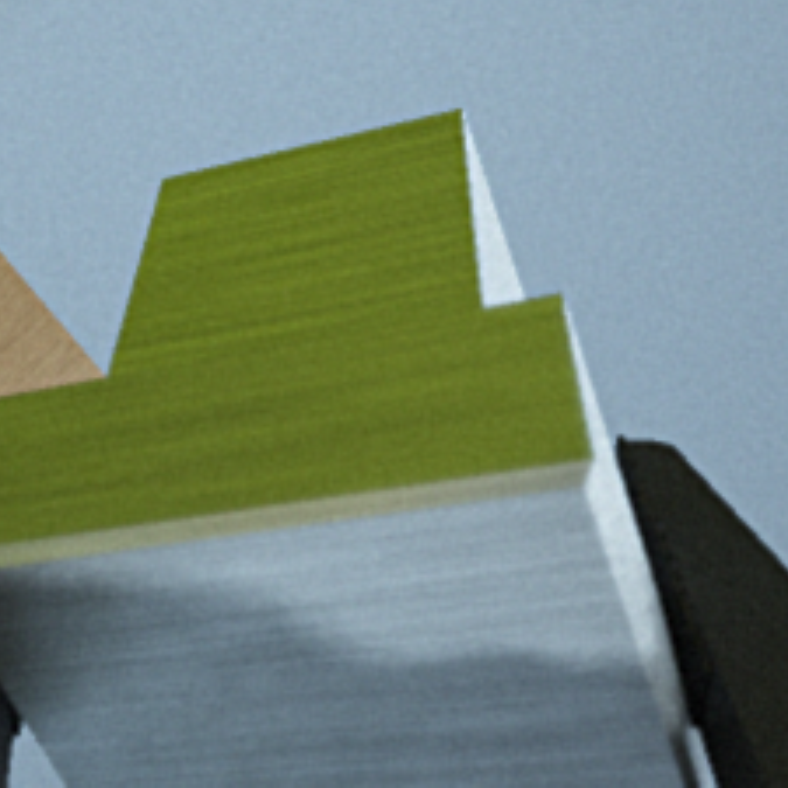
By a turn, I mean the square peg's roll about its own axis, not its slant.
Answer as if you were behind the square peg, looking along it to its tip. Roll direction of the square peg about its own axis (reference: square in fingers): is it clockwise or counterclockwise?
Counterclockwise
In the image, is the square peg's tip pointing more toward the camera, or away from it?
Away
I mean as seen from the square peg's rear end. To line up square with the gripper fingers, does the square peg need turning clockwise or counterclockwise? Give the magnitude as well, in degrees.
18.2 degrees clockwise
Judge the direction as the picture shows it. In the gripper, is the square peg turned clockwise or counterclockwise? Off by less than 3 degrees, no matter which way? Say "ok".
Counterclockwise
